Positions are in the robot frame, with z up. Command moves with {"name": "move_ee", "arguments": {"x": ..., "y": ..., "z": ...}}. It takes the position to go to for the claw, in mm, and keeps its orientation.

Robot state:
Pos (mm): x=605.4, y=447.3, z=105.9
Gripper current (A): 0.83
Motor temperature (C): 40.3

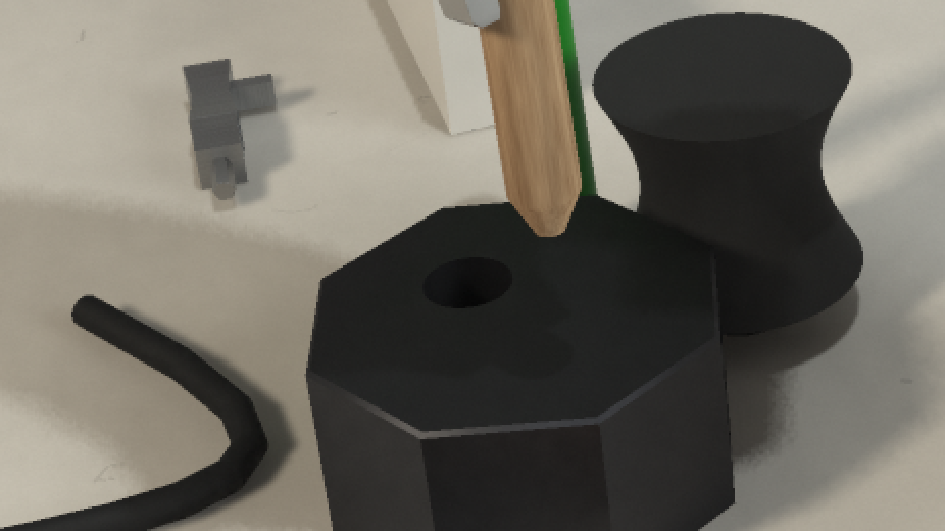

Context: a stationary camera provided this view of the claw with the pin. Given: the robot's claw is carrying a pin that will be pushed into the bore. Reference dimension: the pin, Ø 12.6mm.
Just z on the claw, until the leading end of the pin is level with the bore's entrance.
{"name": "move_ee", "arguments": {"x": 605.4, "y": 447.3, "z": 77.6}}
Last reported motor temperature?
40.3 C
